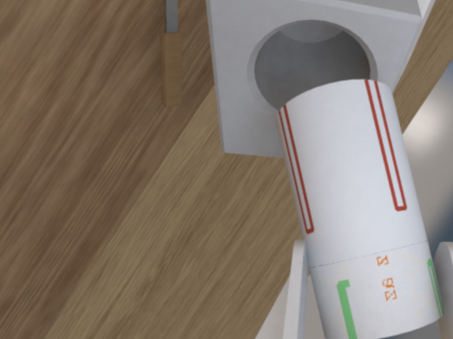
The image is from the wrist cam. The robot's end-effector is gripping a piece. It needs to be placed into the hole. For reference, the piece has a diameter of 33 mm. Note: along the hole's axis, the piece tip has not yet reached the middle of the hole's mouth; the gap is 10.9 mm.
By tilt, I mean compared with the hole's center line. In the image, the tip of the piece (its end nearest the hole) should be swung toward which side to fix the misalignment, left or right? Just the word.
right
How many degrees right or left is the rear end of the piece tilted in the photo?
9.8° right.
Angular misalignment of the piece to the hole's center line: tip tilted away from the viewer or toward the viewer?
toward
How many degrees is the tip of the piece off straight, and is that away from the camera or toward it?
23.1°, toward the camera
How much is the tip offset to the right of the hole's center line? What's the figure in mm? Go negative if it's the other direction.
5.4
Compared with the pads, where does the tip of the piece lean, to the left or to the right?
left
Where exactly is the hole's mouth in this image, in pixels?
(313, 83)
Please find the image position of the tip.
(333, 109)
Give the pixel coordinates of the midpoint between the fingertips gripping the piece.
(372, 247)
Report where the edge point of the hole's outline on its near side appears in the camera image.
(308, 27)
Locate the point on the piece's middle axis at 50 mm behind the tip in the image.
(374, 284)
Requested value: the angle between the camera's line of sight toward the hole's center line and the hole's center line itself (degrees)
40.7 deg
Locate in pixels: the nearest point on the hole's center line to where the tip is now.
(314, 111)
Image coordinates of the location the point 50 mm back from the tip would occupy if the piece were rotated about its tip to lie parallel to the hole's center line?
(345, 278)
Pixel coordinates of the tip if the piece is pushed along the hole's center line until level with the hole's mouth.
(331, 81)
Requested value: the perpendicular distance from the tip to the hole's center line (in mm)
5.4 mm
